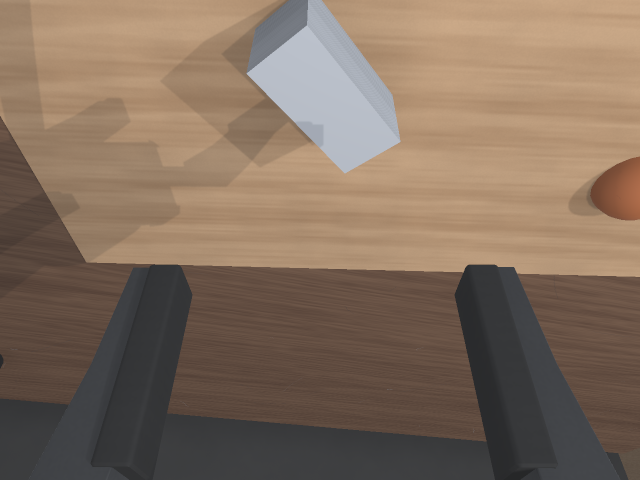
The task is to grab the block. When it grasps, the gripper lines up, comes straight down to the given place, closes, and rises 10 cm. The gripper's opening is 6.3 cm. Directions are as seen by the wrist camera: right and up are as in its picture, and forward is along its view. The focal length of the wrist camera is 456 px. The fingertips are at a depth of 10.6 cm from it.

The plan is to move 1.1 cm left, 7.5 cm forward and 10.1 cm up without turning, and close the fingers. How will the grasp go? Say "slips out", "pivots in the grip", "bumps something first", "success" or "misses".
slips out

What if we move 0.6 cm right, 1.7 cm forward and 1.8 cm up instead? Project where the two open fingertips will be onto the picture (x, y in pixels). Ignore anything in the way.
(226, 207) and (460, 207)

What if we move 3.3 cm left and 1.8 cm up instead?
(44, 202) and (315, 201)
